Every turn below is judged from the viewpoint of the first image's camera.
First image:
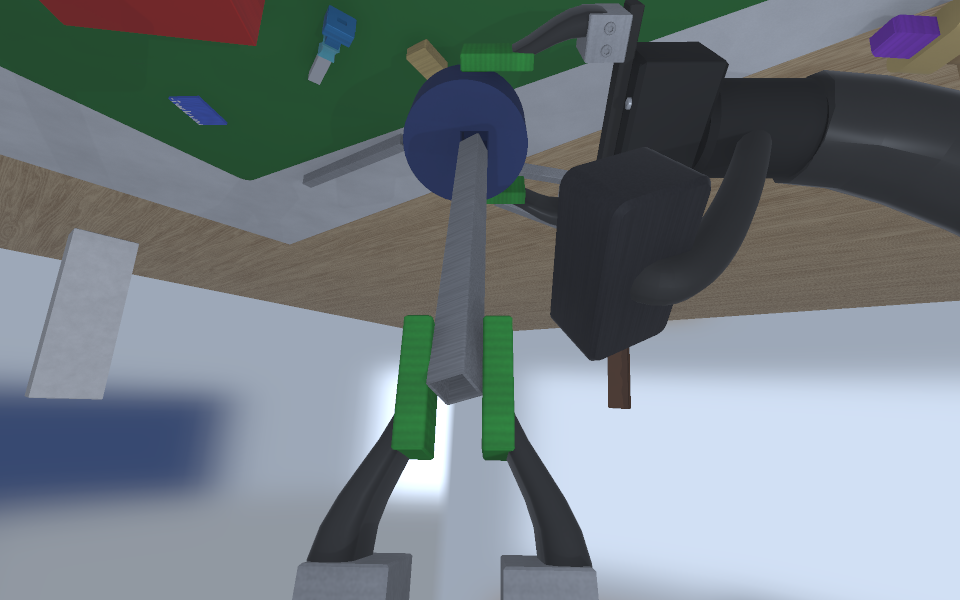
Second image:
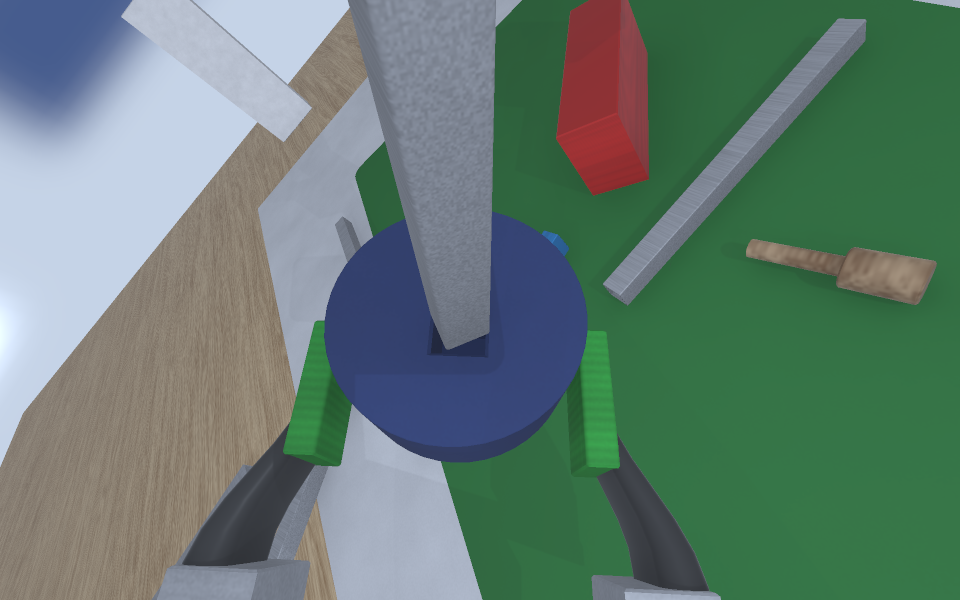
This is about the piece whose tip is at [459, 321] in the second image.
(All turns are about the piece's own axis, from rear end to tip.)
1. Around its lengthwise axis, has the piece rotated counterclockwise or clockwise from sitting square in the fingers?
counterclockwise
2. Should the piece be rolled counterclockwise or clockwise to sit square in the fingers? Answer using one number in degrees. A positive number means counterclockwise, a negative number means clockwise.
-26
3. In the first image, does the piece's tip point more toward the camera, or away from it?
away
